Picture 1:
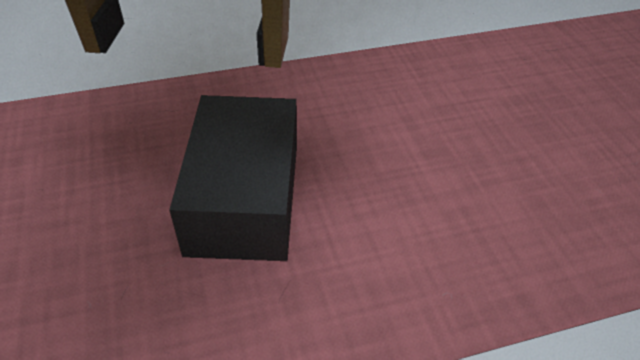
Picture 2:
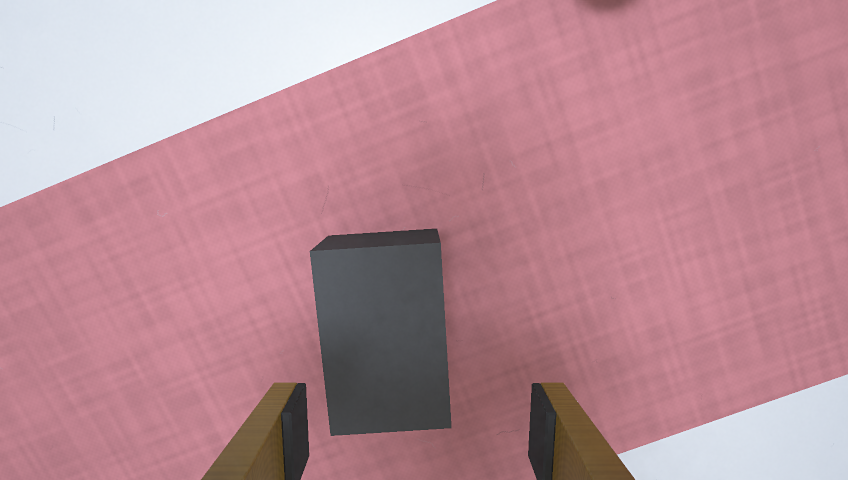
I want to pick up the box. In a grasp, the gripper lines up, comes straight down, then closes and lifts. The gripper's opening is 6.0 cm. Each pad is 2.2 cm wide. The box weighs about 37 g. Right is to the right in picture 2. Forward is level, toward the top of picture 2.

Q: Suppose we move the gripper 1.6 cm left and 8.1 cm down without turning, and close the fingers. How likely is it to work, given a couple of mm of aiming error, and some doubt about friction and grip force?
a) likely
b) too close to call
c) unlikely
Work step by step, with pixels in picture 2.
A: Open fingertips: (316, 315) and (450, 315)
Their height above the table: 1.5 cm
Way in: clear.
The fingers overlap it by 2.1 cm from their tips.
Width at the pads: 5.2 cm
Once gripped, the pads press on it head-on.
Weight: about 37 g
Center of mass: (386, 326), 0.4 cm horizontally from the middle of where it's gripped
The pads can hold that.
Answer: a

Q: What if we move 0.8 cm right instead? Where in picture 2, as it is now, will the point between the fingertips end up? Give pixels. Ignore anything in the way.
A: (449, 419)

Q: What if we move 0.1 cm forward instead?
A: (419, 416)

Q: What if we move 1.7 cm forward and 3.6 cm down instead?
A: (418, 315)

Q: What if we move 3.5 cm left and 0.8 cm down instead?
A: (296, 404)

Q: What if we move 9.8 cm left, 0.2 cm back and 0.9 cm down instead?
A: (80, 408)

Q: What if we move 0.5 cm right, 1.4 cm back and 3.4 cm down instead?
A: (433, 399)
